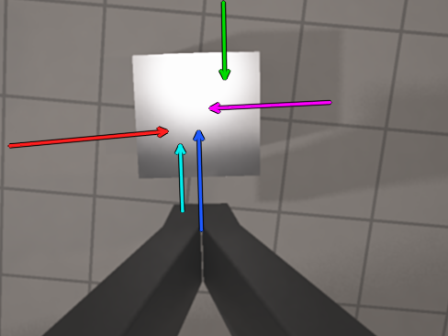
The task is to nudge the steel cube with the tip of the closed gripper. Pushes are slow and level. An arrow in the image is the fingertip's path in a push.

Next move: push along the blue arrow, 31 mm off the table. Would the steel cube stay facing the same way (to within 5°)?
Yes.
